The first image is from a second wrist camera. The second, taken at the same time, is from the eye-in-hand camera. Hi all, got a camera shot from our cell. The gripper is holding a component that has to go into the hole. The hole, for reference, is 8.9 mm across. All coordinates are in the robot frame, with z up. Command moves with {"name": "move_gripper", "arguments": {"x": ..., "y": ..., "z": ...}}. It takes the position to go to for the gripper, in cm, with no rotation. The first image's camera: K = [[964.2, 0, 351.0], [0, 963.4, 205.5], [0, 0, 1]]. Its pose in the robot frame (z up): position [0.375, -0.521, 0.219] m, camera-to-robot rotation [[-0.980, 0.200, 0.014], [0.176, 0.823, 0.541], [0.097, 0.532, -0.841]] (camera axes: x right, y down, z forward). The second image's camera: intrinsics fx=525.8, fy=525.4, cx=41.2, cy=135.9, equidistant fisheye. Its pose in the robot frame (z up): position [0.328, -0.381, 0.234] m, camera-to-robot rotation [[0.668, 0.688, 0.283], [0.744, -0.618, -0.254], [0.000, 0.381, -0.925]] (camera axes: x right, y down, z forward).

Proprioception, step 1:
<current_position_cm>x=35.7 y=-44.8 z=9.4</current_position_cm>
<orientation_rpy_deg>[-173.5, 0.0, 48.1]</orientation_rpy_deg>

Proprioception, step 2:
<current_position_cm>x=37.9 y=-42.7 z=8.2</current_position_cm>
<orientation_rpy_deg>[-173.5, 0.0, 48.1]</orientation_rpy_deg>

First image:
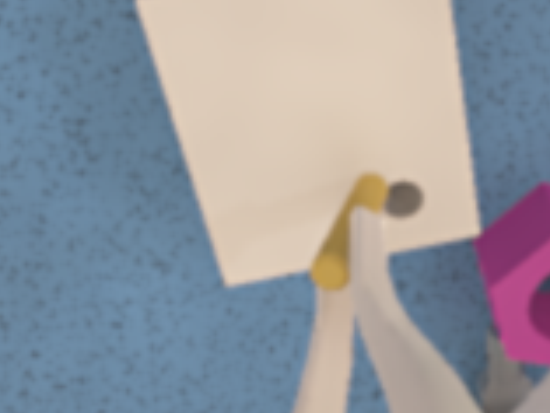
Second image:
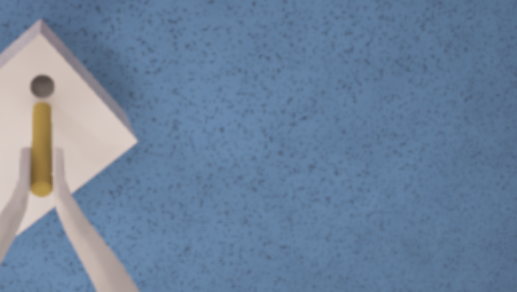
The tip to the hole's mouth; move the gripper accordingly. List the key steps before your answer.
Now at x=37.9 y=-42.7 z=8.2
Move by x=-0.5 y=0.5 z=-0.1
x: 37.9 - 0.5 = 37.4
y: -42.7 + 0.5 = -42.2
z: 8.2 - 0.1 = 8.1
Answer: {"name": "move_gripper", "arguments": {"x": 37.4, "y": -42.2, "z": 8.1}}

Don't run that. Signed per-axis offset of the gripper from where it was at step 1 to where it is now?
x=2.2 y=2.1 z=-1.2
